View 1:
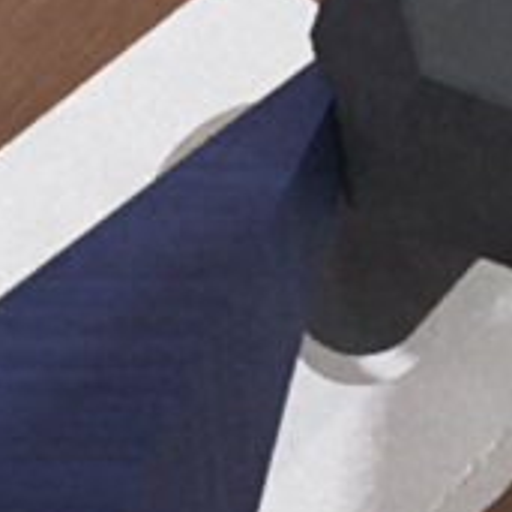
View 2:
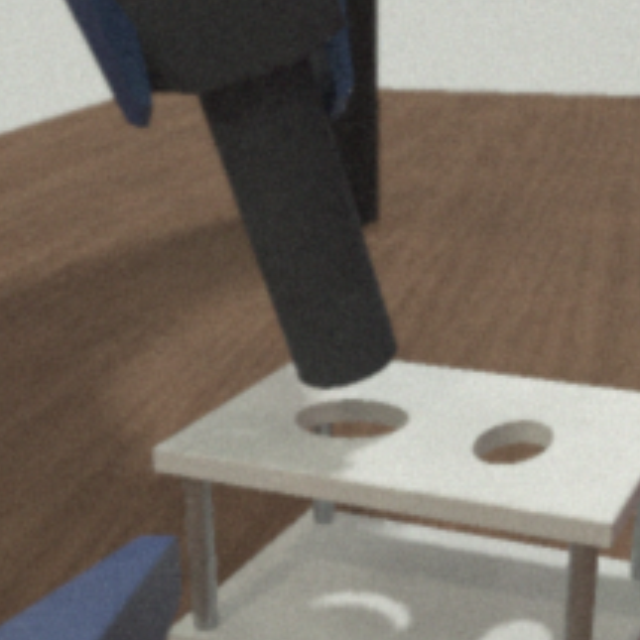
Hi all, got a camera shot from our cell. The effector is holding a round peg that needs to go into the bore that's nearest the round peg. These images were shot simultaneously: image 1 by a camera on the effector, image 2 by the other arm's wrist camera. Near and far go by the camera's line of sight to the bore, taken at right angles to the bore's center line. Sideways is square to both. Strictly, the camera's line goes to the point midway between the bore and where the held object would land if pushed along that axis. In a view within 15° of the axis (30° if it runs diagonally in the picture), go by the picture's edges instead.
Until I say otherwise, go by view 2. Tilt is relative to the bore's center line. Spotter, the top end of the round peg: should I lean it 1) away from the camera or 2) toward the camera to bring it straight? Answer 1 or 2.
1
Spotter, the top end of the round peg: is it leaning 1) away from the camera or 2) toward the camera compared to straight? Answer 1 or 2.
2
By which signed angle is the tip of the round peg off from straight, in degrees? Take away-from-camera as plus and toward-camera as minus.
+7.0°
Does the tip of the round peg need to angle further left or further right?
Further left
